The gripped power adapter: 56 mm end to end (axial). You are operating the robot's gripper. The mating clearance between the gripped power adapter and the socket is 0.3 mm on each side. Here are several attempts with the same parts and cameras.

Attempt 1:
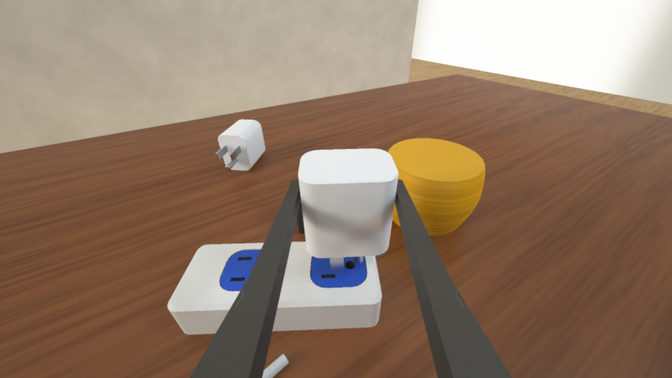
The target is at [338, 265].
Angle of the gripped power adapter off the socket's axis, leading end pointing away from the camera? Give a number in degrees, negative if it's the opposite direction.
0
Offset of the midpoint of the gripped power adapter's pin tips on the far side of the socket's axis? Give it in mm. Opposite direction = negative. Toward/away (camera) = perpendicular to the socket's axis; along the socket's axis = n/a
1.4
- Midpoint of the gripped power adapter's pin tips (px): [346, 261]
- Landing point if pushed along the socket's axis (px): [346, 263]
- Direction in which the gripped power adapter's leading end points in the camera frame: [0.00, 0.82, 0.57]

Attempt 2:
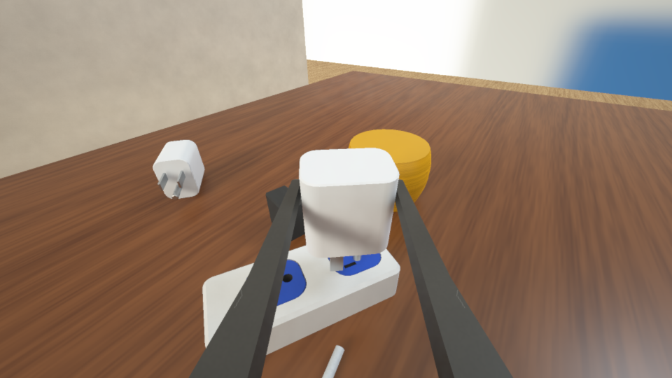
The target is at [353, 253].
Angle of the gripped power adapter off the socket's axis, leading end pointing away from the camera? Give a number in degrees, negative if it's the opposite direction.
2
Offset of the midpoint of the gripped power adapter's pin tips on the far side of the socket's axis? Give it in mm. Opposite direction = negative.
-10.0
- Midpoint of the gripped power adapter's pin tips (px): [345, 258]
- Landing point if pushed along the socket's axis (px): [345, 267]
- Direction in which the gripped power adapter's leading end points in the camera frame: [-0.01, 0.80, 0.60]

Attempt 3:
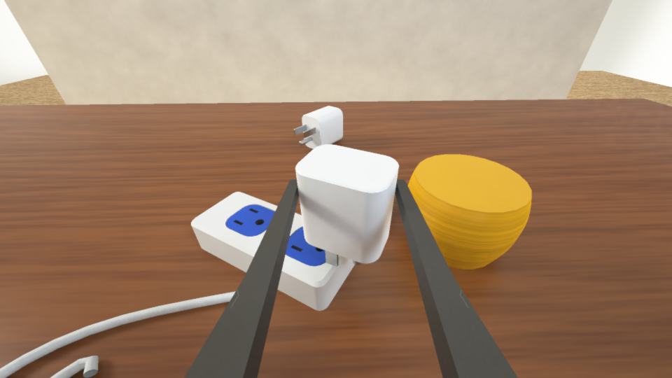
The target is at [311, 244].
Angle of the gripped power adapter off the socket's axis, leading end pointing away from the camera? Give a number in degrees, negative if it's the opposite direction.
3
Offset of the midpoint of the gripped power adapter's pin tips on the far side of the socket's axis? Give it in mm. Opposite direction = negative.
-11.9
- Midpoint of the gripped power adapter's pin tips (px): [346, 258]
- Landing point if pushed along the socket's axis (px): [346, 258]
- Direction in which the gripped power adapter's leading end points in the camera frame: [0.00, 0.80, 0.61]

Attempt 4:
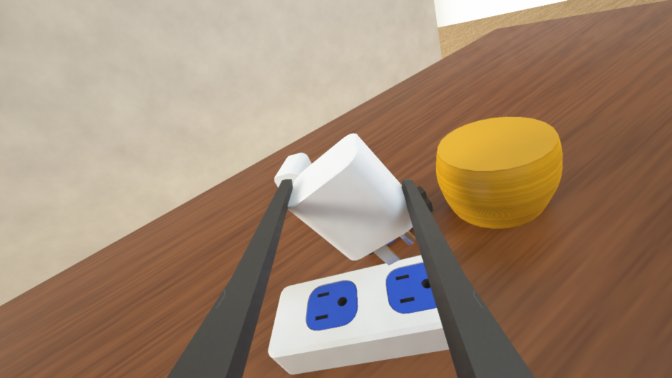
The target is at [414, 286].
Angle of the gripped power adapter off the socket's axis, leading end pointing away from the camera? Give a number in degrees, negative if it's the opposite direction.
-2
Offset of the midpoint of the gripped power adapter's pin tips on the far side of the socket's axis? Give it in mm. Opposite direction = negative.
10.0
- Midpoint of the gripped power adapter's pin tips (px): [401, 246]
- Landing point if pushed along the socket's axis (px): [409, 269]
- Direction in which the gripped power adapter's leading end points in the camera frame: [0.66, 0.63, 0.42]

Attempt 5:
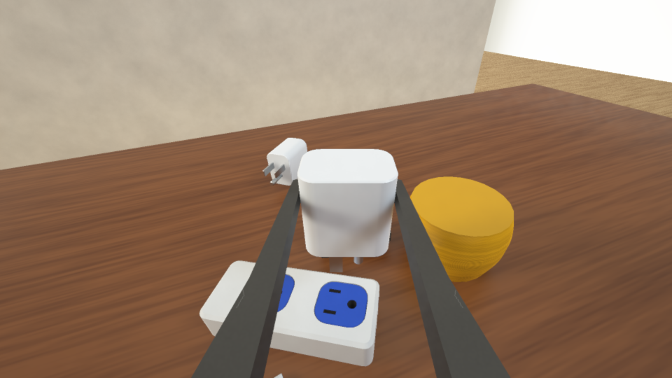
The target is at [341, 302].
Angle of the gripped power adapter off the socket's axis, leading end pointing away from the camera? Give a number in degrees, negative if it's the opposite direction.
-1
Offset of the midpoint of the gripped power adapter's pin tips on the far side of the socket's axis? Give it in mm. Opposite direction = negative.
5.6
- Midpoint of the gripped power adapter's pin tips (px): [346, 261]
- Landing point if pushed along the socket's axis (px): [348, 292]
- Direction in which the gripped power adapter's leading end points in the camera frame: [0.00, 0.82, 0.57]

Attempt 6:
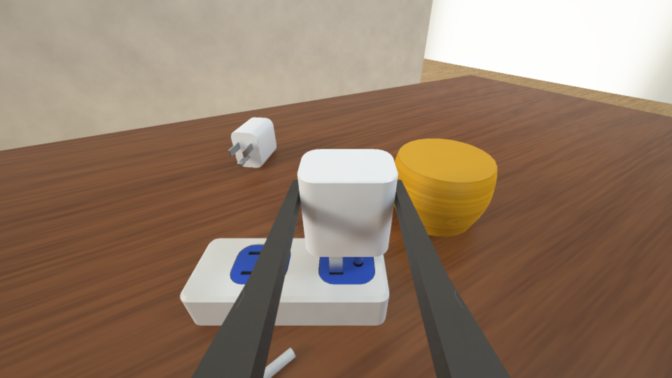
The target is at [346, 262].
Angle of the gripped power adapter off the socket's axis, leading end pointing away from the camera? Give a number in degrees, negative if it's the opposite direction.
0
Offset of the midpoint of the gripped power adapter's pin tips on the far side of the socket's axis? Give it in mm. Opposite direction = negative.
0.0
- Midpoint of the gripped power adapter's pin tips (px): [346, 261]
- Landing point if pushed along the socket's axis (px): [346, 262]
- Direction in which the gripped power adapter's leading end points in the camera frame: [0.00, 0.82, 0.57]

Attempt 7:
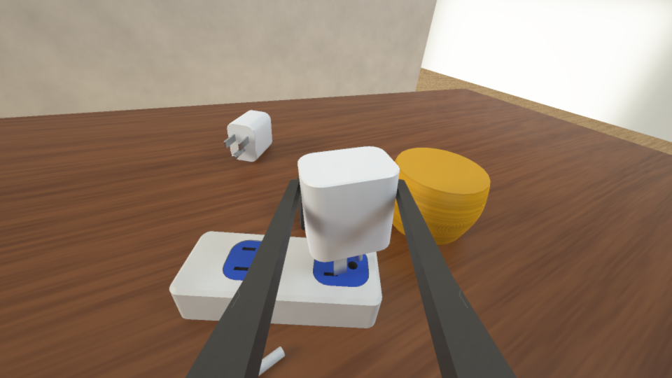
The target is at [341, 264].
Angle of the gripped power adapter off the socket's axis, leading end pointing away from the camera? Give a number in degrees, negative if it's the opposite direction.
1
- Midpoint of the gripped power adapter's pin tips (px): [346, 261]
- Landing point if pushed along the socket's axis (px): [346, 264]
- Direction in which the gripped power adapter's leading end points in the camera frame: [0.00, 0.82, 0.57]

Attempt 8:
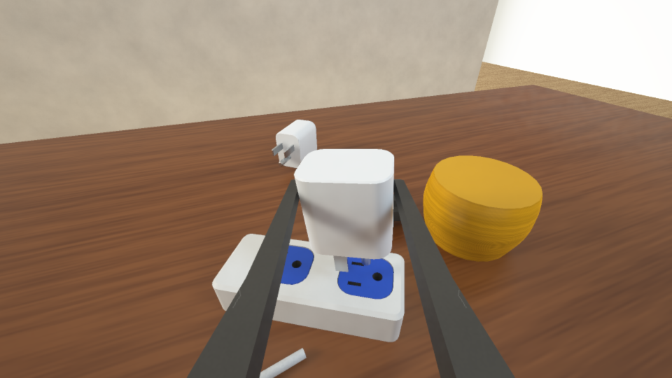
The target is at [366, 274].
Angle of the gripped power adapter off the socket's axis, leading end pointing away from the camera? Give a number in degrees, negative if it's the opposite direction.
0
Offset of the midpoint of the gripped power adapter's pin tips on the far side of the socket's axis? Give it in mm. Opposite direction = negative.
1.5
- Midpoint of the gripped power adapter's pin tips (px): [354, 261]
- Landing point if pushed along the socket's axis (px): [354, 271]
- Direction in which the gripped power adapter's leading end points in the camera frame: [0.09, 0.82, 0.56]
